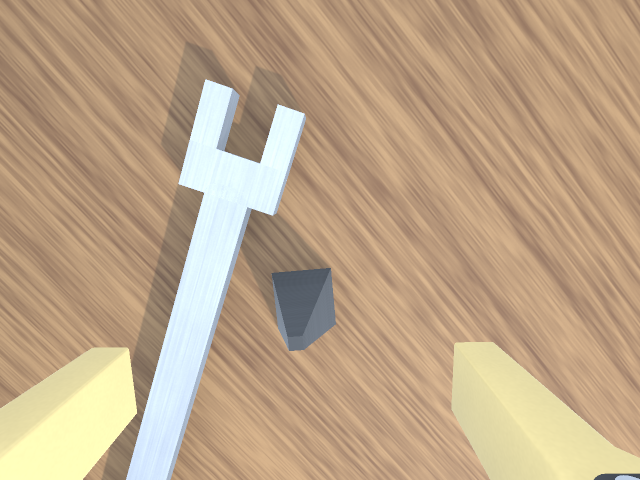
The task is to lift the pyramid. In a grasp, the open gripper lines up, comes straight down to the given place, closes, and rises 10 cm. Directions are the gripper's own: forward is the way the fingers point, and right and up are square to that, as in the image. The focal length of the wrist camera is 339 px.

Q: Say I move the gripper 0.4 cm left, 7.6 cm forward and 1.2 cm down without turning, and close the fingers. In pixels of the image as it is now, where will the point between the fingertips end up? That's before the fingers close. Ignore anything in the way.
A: (299, 311)

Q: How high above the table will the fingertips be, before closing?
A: 1.8 cm

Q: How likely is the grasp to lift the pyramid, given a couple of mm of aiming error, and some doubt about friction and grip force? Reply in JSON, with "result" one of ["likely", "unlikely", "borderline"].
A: {"result": "likely"}
